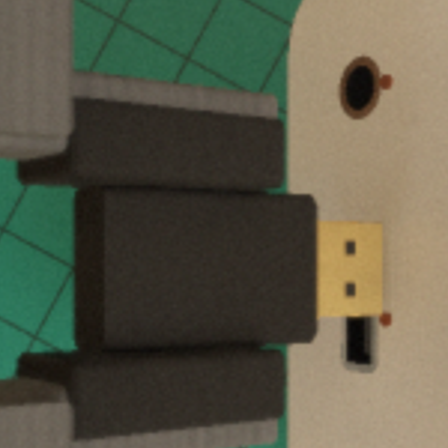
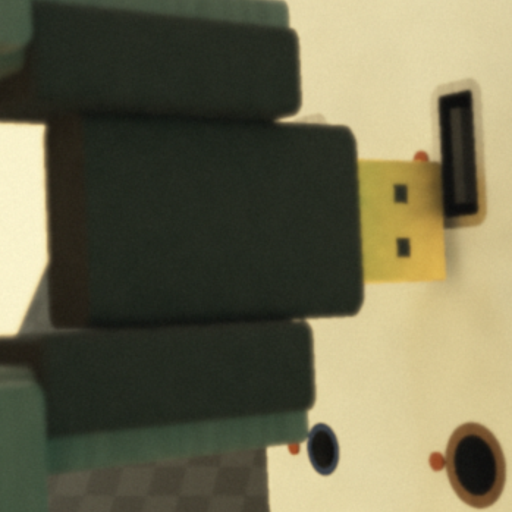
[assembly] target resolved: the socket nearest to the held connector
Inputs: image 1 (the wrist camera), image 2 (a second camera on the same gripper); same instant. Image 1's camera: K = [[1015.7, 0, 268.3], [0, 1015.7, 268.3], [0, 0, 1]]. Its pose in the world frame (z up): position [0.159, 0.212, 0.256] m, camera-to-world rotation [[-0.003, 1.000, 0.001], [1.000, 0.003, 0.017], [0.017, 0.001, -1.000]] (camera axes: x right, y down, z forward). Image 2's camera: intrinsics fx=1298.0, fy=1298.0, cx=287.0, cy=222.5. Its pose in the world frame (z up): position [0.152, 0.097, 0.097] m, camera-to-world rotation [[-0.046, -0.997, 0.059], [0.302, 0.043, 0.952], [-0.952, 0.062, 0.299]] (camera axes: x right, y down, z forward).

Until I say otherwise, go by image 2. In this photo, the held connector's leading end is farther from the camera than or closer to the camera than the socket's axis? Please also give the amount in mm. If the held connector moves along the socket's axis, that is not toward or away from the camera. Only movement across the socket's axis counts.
Farther, 2.9 mm

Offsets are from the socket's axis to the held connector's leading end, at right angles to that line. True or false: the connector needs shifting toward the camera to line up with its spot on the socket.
True

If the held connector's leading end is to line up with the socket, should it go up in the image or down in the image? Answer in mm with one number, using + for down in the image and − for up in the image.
-6.9

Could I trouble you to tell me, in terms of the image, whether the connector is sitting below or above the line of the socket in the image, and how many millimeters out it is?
Below, 6.9 mm
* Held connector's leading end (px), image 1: (372, 268)
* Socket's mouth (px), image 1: (359, 317)
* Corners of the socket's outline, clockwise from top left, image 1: (347, 270), (372, 271), (371, 365), (346, 362)
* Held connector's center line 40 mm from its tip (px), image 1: (97, 268)
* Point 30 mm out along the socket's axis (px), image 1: (168, 324)
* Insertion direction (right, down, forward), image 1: [0.80, 0.00, 0.60]
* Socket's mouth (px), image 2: (458, 154)
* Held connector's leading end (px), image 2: (429, 222)
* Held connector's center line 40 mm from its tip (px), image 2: (76, 222)
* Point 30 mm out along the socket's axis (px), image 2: (206, 144)
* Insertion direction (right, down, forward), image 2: [0.80, 0.00, 0.59]
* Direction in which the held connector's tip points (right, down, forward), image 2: [0.80, 0.00, 0.60]
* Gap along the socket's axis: 1.1 mm
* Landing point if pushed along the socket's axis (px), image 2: (437, 222)
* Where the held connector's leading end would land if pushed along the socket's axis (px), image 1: (377, 268)
